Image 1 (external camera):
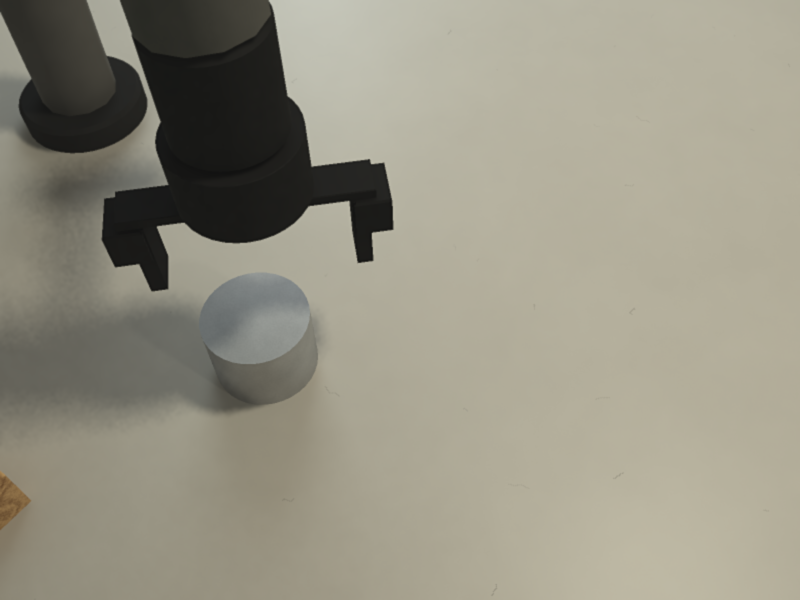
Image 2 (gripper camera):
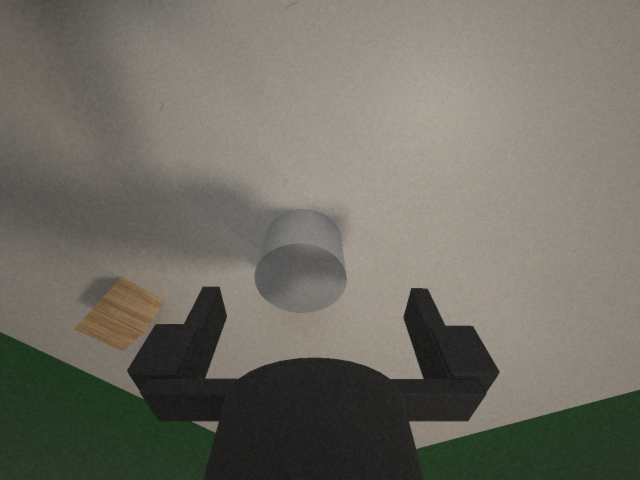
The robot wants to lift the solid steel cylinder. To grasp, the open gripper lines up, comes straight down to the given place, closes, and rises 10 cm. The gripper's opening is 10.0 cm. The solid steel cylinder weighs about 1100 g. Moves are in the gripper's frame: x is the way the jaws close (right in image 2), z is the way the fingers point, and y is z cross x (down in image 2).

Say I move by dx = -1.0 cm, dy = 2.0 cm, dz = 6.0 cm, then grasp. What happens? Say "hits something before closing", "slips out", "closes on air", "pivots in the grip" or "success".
success

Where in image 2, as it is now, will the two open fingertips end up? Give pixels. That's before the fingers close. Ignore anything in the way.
[237, 262] and [367, 263]

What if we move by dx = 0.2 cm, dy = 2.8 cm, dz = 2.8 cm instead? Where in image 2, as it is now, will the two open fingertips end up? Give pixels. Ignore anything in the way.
[246, 300] and [391, 301]

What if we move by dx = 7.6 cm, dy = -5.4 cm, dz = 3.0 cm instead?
[366, 188] and [553, 190]
